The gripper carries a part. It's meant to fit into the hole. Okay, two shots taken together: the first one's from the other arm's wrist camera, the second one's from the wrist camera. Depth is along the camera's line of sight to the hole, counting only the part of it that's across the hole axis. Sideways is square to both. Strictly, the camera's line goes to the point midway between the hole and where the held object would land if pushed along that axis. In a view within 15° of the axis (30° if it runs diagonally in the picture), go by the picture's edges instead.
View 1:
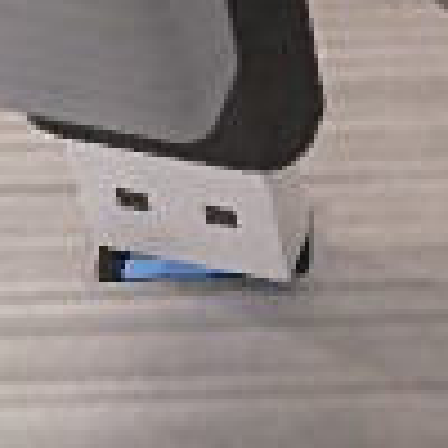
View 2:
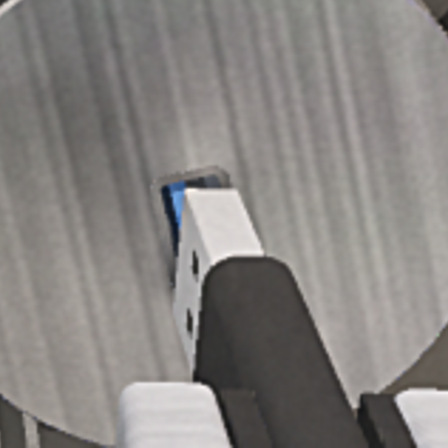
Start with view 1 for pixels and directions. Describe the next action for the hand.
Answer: Turn the part 16° counterclockwise, as seen from its tail end. Then push it straight in.
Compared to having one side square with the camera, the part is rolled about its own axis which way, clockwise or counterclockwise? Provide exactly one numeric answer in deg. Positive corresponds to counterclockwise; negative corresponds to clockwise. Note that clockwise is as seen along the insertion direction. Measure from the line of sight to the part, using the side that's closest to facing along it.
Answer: -29
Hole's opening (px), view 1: (204,244)
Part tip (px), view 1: (202,235)
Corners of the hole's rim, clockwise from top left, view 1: (101,214), (312,206), (309,275), (95,283)
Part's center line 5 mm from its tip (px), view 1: (191,184)
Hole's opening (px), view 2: (202,243)
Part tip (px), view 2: (204,251)
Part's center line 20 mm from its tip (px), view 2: (267,421)
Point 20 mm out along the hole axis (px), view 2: (264,412)
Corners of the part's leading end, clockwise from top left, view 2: (183,186), (238,188), (225,315), (171,313)
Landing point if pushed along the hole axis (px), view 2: (201,244)
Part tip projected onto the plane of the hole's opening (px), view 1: (205,245)
